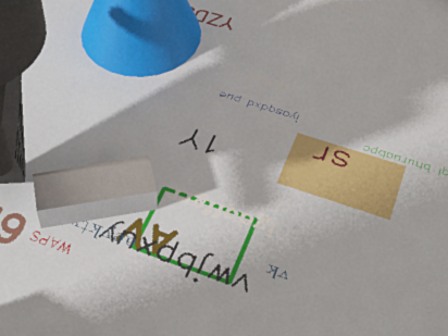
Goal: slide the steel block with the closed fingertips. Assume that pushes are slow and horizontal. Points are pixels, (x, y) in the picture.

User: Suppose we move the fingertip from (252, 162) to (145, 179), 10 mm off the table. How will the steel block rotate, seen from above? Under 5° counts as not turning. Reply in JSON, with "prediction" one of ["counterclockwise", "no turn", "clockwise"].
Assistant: {"prediction": "no turn"}

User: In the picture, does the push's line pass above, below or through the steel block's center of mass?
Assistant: Through it

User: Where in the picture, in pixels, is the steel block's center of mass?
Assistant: (95, 191)

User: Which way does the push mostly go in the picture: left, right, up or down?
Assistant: left
